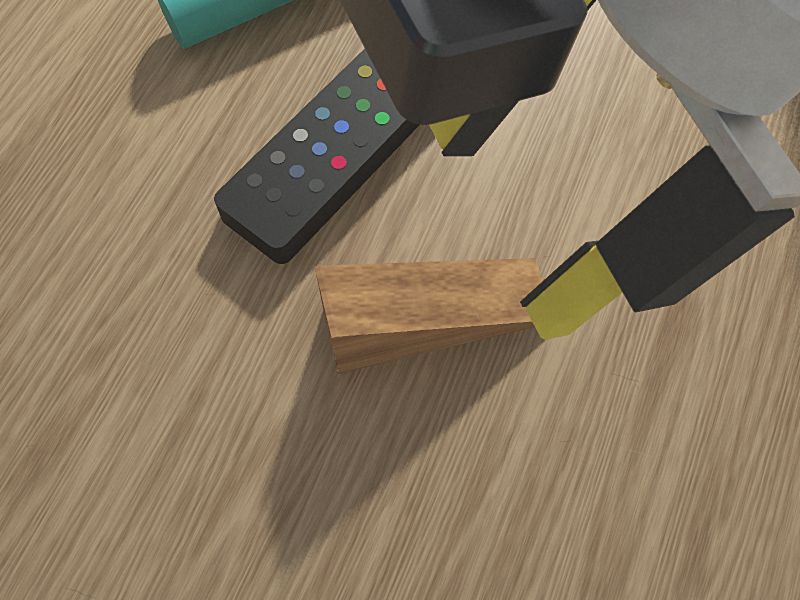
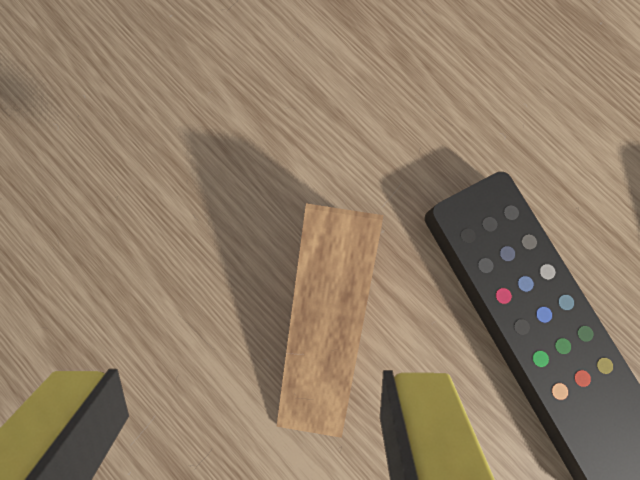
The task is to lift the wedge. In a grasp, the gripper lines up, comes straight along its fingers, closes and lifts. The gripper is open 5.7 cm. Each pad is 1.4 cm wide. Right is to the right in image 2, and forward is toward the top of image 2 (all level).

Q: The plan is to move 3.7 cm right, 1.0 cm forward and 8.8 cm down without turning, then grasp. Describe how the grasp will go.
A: A finger hits the wedge on the way in.

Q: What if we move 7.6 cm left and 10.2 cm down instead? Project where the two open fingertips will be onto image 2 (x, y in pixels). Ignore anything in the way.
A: (76, 339) and (193, 340)

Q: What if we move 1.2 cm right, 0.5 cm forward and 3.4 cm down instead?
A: (218, 348) and (402, 349)
